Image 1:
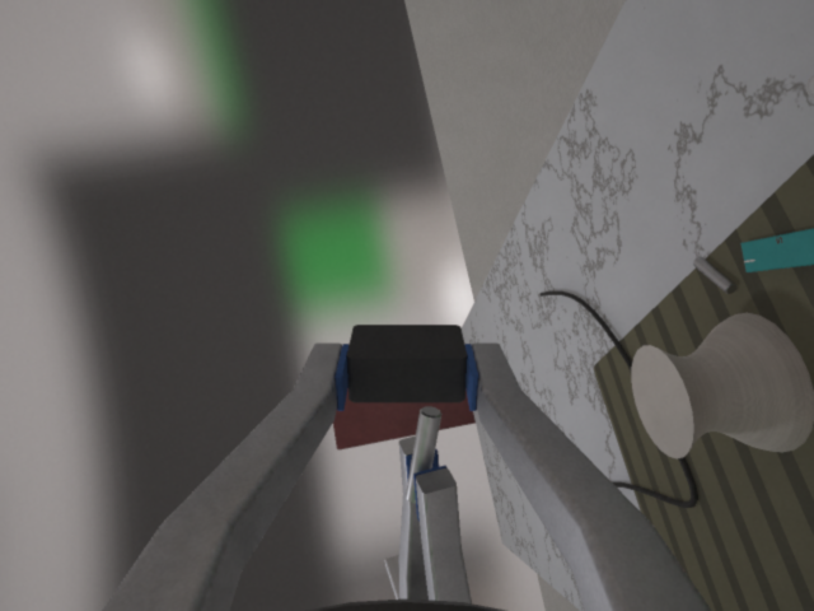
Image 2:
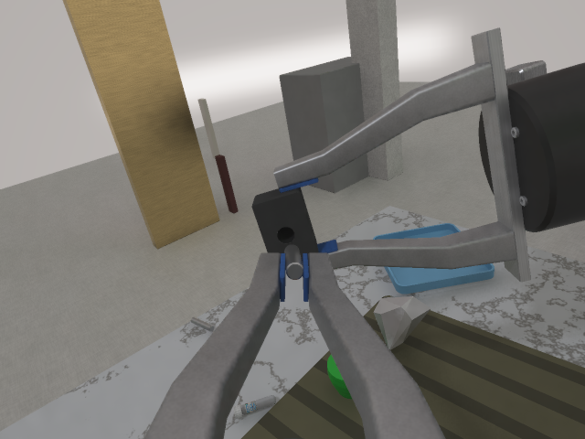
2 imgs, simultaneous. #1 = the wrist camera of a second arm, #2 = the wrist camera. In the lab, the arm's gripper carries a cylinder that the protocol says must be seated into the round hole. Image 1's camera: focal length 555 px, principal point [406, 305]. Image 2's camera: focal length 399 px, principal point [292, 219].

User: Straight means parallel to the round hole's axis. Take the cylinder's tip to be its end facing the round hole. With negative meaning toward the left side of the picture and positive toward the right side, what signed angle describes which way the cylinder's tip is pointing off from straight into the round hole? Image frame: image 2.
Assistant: -2°
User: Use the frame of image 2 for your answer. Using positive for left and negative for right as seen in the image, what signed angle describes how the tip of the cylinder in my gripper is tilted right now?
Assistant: 2°
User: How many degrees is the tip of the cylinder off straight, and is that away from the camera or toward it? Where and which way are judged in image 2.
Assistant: 9°, away from the camera
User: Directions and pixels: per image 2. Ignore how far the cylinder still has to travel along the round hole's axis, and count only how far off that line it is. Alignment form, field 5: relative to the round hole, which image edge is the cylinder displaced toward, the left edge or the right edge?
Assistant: Right edge
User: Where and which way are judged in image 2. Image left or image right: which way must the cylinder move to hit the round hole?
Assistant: Image left
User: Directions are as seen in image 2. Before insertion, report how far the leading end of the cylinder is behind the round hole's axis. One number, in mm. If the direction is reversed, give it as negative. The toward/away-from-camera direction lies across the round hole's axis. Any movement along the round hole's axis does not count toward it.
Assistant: +4.8
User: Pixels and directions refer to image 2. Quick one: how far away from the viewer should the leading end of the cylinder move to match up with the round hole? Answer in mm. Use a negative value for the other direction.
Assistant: -4.8
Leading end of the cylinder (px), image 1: [431, 411]
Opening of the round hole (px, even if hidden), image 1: [415, 382]
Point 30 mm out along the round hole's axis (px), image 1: [414, 457]
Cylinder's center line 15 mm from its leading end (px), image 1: [424, 449]
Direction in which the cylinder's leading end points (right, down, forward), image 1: [0.15, -0.95, -0.29]
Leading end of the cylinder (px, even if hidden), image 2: [291, 251]
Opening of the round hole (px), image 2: [285, 235]
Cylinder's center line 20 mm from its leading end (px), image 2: [293, 262]
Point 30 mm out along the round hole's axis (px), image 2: [285, 259]
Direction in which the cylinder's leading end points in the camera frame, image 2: [-0.04, -0.15, 0.99]
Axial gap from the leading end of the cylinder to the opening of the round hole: 9.9 mm
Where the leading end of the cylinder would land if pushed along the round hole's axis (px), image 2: [291, 244]
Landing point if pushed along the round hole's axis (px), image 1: [431, 385]
